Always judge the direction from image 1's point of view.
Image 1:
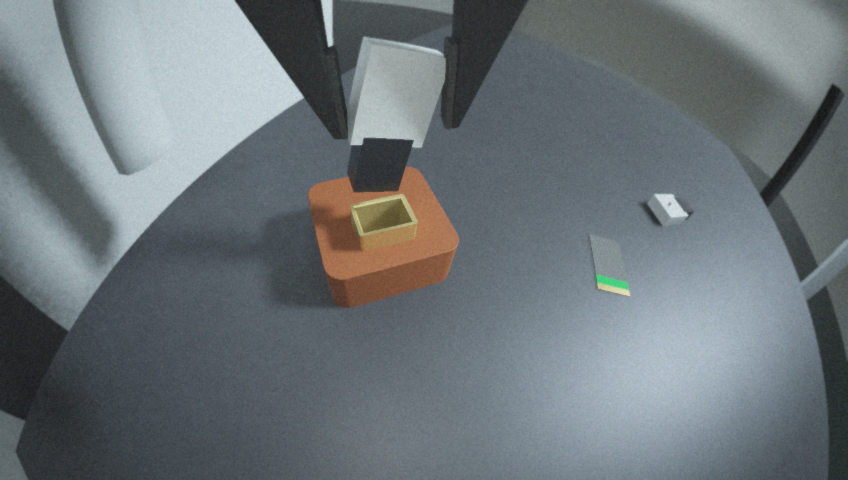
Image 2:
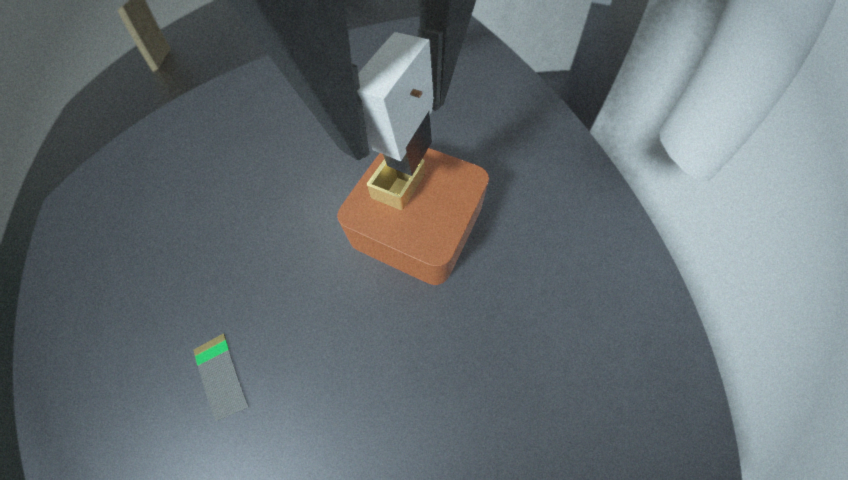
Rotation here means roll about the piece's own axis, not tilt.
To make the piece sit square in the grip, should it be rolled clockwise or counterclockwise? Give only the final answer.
clockwise
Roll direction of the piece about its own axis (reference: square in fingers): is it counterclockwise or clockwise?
counterclockwise
